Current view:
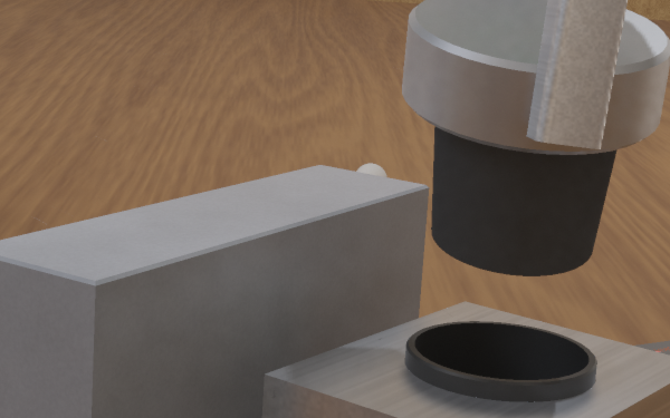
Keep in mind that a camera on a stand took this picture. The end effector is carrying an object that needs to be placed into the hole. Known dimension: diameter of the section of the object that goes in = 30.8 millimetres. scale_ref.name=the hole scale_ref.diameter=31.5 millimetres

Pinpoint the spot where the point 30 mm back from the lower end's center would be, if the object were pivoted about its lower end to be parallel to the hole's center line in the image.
[527, 67]

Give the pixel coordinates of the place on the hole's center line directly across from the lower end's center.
[512, 232]

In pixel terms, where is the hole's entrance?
[501, 349]

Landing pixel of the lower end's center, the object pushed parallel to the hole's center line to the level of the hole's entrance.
[500, 357]

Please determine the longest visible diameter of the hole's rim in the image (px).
175 px

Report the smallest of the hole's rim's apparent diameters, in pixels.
54 px

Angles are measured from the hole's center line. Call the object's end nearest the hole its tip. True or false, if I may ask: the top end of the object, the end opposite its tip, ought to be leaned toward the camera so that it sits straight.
False

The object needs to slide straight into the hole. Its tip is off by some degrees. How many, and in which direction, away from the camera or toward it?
12 degrees, away from the camera.

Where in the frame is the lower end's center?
[511, 238]

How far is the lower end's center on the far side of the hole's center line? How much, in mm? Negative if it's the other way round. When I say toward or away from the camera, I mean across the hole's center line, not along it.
-4.5

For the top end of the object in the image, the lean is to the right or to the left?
right

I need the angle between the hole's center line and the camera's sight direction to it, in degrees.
72°

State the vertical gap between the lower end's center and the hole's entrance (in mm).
22.0 mm
